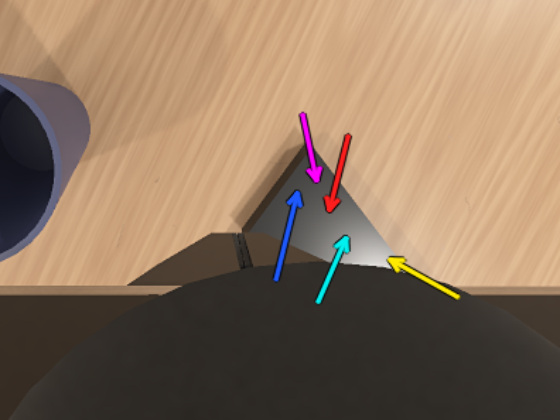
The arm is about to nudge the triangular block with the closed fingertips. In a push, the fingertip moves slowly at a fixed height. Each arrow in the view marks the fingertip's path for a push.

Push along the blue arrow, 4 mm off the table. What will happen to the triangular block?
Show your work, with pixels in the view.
The push goes from (276, 279) to (297, 193).
In the view, it goes mostly up.
The center of mass is at (326, 225).
The push's line passes left of the center of mass.
Pushing up, left of the center of mass, turns it clockwise.
Answer: It slides, and turns clockwise by about 40° (seen from above).
